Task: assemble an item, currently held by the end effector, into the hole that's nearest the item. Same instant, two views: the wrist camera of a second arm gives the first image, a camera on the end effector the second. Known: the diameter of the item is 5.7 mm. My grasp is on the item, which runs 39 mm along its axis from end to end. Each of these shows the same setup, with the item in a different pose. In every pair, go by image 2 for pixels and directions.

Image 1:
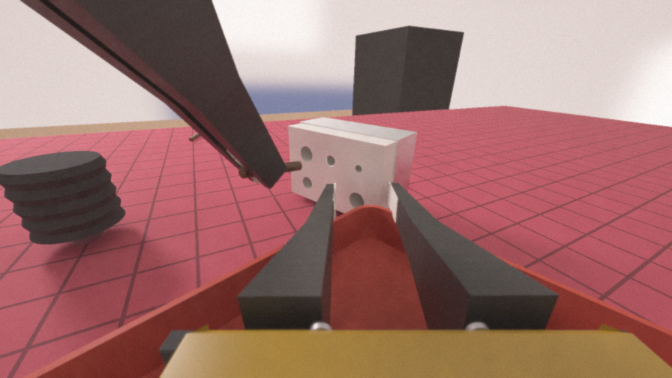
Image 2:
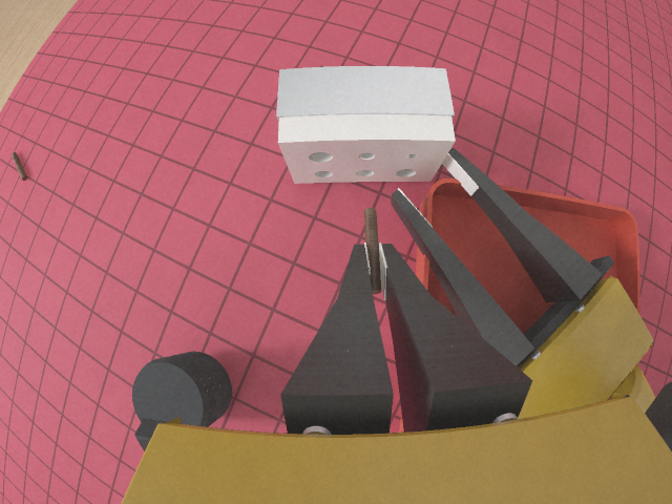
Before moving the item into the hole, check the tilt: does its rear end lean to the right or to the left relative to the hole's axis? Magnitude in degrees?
right, 1 deg
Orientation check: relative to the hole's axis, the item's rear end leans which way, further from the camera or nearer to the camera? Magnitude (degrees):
nearer, 10 deg
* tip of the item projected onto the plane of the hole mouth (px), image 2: (367, 152)

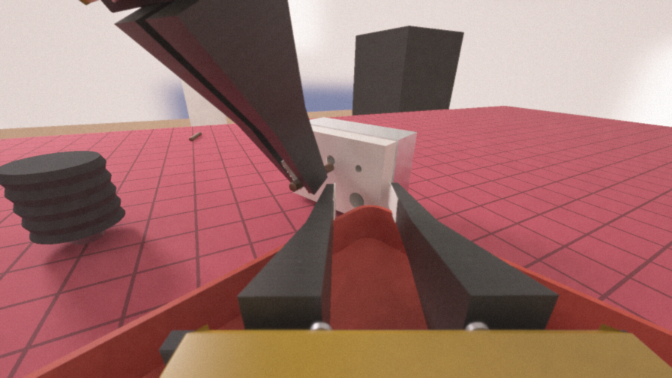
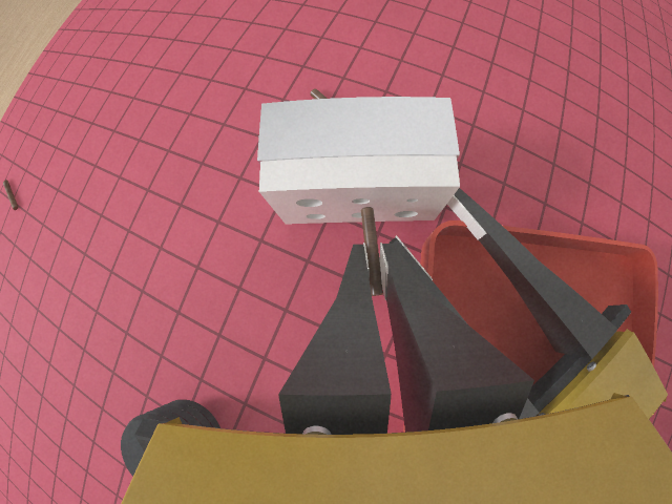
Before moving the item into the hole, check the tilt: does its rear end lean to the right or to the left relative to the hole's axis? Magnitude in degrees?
right, 5 deg
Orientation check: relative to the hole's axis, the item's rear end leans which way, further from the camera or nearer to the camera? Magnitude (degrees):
further, 2 deg
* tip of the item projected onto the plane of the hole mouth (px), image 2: (366, 203)
